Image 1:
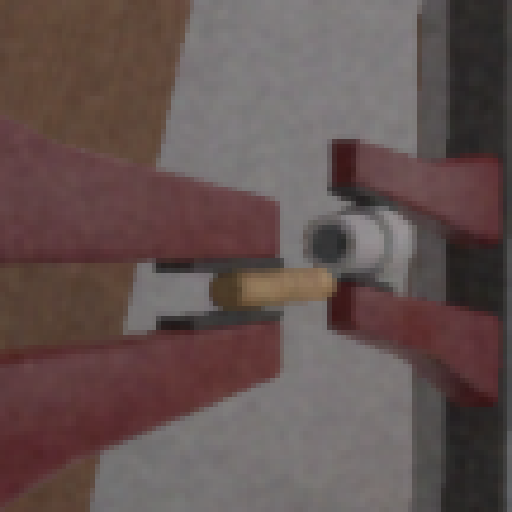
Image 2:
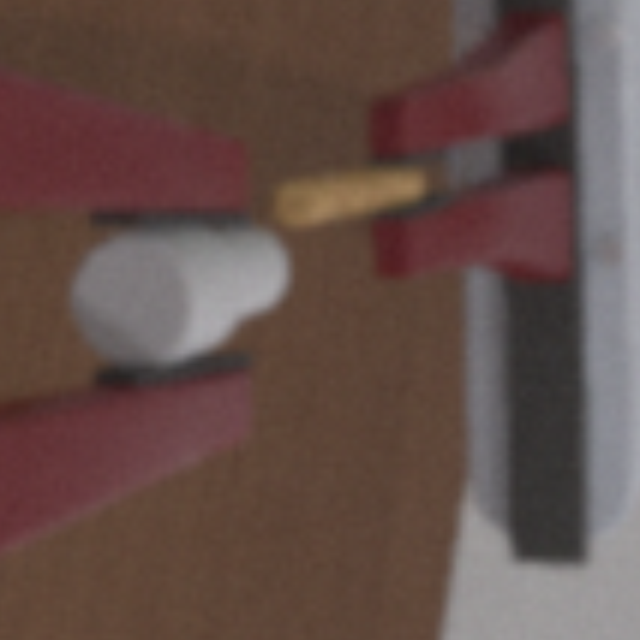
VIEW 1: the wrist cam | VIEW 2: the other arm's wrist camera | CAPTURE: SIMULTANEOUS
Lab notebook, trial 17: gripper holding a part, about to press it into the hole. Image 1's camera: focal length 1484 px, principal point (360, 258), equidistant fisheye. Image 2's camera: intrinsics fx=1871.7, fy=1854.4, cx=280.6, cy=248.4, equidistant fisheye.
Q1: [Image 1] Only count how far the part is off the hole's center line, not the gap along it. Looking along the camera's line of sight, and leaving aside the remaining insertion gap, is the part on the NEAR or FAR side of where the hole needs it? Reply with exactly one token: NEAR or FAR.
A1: NEAR
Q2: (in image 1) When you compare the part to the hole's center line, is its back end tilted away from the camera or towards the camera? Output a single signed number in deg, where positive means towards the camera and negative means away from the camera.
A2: +1
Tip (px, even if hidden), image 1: (318, 284)
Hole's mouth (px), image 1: (329, 243)
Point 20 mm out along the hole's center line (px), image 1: (280, 243)
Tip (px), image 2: (291, 204)
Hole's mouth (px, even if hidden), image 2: (248, 268)
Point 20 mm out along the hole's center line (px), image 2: (324, 246)
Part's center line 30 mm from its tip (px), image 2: (395, 185)
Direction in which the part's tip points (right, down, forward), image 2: [-0.37, 0.09, -0.92]
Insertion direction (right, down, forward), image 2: [-0.36, 0.10, -0.93]
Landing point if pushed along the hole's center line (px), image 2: (257, 211)
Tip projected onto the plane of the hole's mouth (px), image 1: (337, 282)
